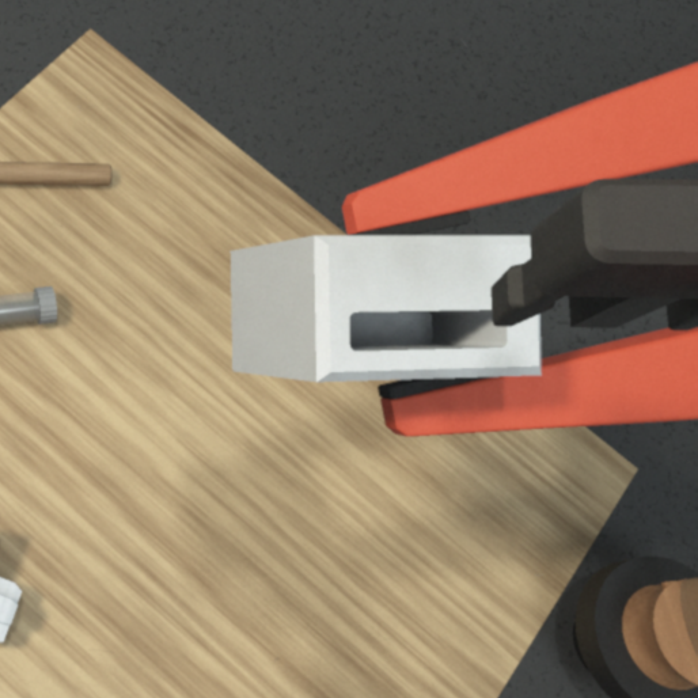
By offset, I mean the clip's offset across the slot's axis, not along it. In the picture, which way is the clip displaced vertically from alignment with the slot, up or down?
Up
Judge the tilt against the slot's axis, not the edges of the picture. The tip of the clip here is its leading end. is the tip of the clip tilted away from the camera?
yes
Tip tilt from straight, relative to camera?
16.0° away from the camera.
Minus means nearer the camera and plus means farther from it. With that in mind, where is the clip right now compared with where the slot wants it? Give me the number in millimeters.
+2.9 mm
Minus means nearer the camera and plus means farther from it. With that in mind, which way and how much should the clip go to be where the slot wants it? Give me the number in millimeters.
-2.9 mm
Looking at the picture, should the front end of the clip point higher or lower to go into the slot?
higher
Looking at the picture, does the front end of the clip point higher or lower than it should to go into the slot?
lower
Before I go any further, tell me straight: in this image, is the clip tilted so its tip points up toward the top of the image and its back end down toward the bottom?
No
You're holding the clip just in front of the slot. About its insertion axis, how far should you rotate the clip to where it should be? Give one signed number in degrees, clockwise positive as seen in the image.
-4.1°
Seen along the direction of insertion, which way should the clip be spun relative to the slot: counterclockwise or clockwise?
It should be spun counterclockwise.
